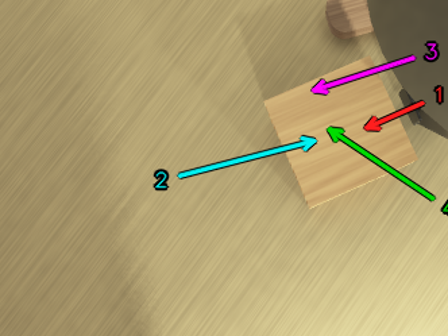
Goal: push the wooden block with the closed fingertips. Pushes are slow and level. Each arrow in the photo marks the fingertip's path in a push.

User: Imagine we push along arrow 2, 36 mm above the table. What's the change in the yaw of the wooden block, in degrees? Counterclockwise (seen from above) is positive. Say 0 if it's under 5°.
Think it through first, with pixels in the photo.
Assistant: The push goes from (180, 175) to (314, 140).
In the photo, it goes mostly right.
The center of mass is at (337, 136).
The push's line passes through the center of mass.
Pushing right, through the center of mass, slides it with almost no turn.
Answer: 0
